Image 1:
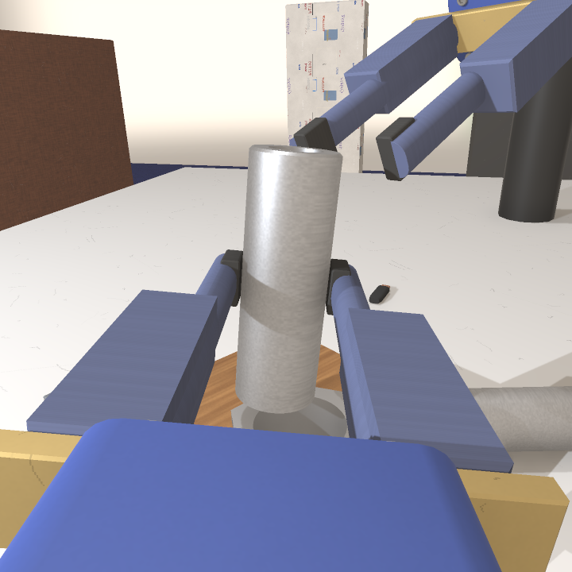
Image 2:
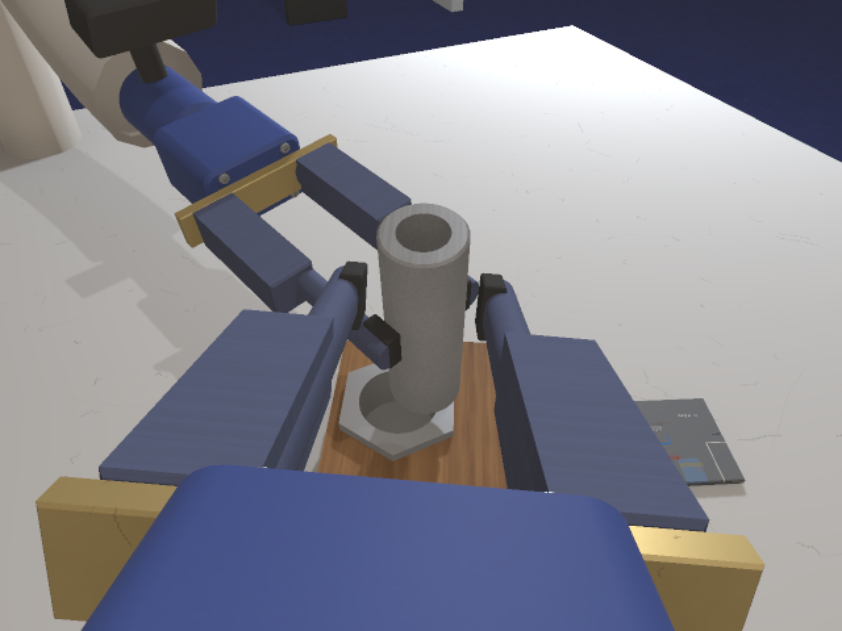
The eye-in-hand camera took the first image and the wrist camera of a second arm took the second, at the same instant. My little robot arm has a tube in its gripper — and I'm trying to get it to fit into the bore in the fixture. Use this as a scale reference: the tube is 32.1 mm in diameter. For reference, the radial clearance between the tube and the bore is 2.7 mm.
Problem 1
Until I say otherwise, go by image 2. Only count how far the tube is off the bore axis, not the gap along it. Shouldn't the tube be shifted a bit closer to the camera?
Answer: Yes
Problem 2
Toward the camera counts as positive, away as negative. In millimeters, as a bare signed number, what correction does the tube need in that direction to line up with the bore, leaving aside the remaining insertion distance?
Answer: 1.7
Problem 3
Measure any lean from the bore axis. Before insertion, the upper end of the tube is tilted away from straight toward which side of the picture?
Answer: Left
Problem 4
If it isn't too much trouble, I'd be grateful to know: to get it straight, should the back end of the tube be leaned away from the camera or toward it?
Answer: Away
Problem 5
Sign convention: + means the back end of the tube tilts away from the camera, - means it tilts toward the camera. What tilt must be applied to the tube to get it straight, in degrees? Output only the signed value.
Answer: +7
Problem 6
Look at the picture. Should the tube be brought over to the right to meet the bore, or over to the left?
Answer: left
